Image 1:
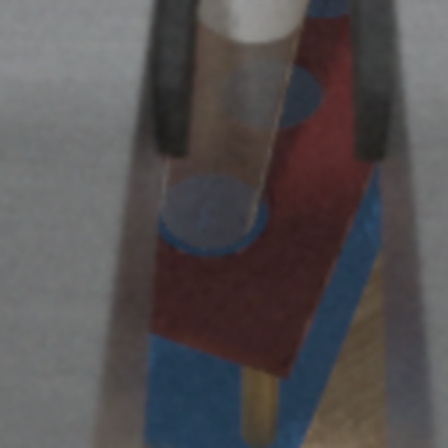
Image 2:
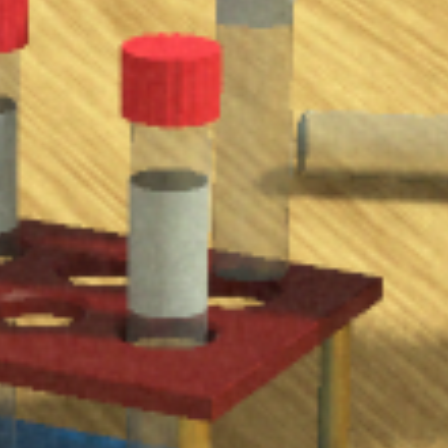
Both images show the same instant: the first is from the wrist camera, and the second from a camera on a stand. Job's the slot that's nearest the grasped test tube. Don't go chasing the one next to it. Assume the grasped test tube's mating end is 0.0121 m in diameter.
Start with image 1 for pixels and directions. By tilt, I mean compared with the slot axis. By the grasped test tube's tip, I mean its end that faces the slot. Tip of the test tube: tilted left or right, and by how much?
Left by 8°
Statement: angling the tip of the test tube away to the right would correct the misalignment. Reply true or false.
true
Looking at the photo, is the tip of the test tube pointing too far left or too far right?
It's pointing too far left.
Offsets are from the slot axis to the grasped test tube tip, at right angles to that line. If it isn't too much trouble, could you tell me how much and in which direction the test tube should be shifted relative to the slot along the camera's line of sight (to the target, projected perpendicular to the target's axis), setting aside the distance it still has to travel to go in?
3 mm away from the camera
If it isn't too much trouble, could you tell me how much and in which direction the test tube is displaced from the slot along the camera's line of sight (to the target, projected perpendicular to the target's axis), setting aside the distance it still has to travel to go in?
3 mm toward the camera
